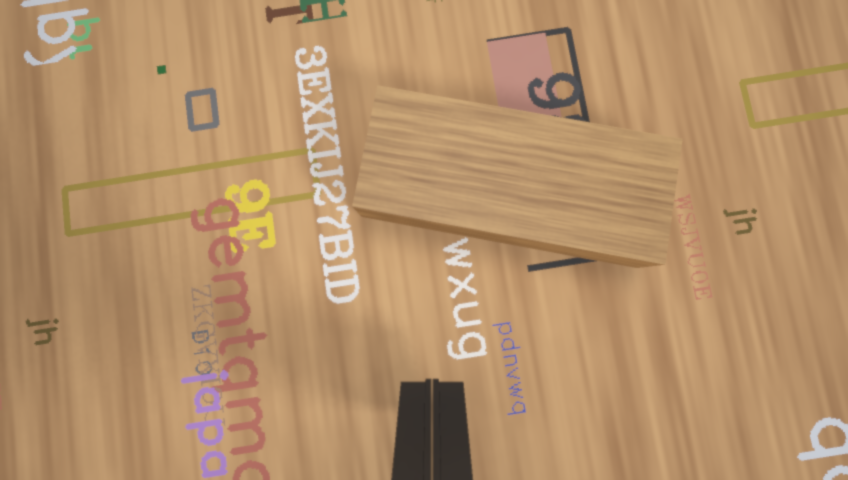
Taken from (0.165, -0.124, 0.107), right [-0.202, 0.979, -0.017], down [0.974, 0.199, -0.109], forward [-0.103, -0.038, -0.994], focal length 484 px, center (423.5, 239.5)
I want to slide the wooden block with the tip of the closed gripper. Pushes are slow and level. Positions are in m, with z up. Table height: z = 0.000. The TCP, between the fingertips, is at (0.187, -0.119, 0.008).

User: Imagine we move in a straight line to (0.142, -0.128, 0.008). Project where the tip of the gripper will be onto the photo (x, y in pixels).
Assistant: (437, 179)

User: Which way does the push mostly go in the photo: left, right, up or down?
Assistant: up

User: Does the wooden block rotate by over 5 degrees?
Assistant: Yes
